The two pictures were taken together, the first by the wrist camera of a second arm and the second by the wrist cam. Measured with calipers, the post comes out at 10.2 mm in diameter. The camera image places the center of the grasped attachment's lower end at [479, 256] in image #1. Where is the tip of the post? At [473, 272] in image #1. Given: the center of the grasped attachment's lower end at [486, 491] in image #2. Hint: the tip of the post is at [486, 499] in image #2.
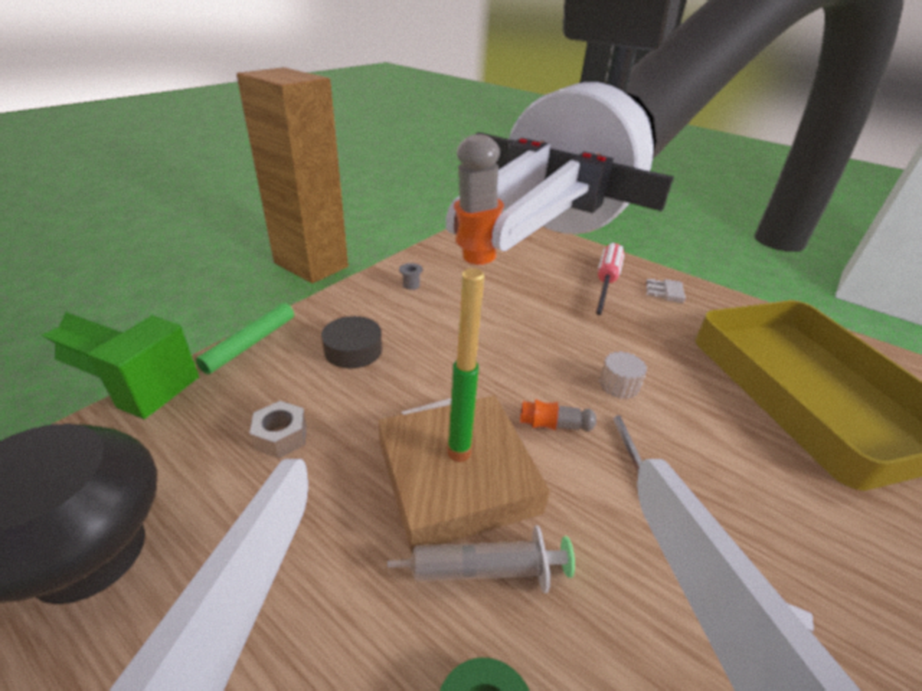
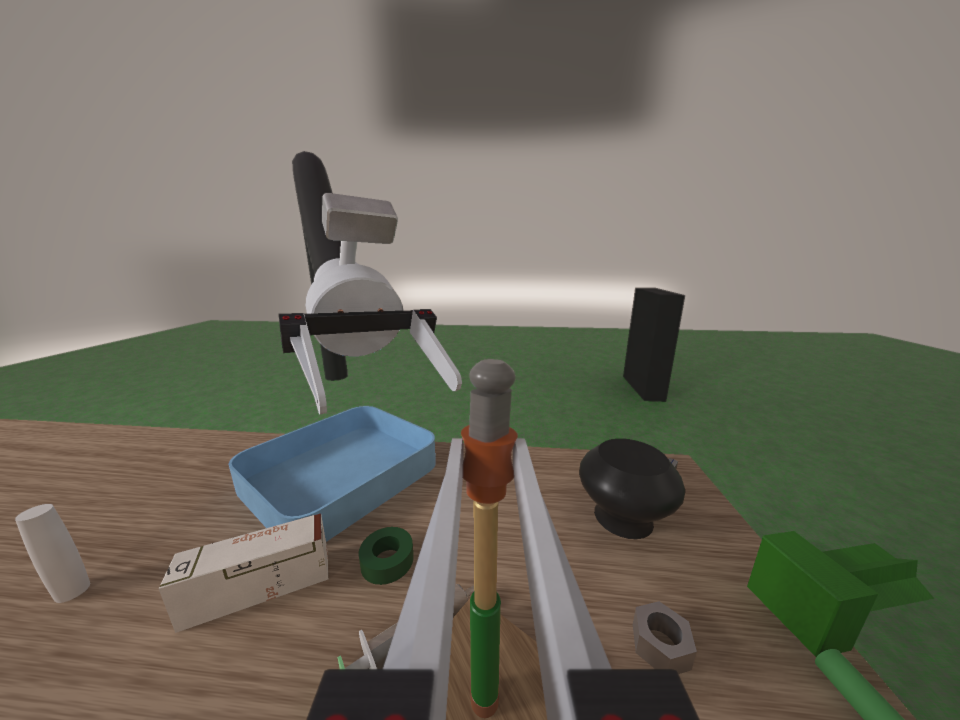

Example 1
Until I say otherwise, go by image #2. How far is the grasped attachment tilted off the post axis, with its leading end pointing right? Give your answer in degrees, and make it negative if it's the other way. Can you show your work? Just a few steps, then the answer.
Leading end at [486, 491]
50 mm back along its center line: [492, 368]
If it were straight, that would be at [486, 372]
The difference has a component of 5.9 px right
At about 2.8 px/mm, that's 5.9 / 2.8 = 2.1 mm
Its top leans asin(2.1 / 50) = 2° that way, so its leading end points left
Answer: -2

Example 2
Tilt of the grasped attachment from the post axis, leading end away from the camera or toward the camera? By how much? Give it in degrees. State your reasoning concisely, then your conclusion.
Leading end at [486, 491]
50 mm back along its center line: [492, 368]
If it were straight, that would be at [486, 372]
The difference has a component of 4.7 px away from the camera
At about 0.93 px/mm, that's 4.7 / 0.93 = 5.1 mm
Its top leans asin(5.1 / 50) = 6° that way, so its leading end points toward the camera
Answer: Toward, 6°

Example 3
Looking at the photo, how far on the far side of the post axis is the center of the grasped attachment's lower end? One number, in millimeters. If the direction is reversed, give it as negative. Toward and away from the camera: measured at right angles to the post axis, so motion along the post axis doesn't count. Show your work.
Image #2: leading end at [486, 491], post at [486, 499]
Image #1: leading end at [479, 256], post at [473, 272]
Let g be the gap along the axis, d the offset away from image #2's camera, and s the offset to the right in image #2
s ≈ 0.1 mm
In image #2 it looks 2.6 mm out along the axis: 0.77 g + 0.64 d = 2.6
In image #1 it looks 7.8 mm out along the axis: 0.87 g - 0.43 d + 0.24 s = 7.8
Solving: g = 6.9 mm, d = -4.2 mm
Answer: -4.2
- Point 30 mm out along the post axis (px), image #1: [478, 210]
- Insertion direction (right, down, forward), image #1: [-0.06, 0.79, 0.62]
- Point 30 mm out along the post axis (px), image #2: [486, 434]
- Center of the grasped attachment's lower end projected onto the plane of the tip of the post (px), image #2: [486, 506]
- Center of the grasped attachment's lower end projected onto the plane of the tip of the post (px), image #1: [478, 269]

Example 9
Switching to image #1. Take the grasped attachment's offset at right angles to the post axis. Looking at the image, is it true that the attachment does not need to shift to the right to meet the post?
Yes

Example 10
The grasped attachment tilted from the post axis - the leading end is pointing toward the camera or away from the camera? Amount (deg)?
Away, 4°

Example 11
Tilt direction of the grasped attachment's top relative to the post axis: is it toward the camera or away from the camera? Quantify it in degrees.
Toward, 4°
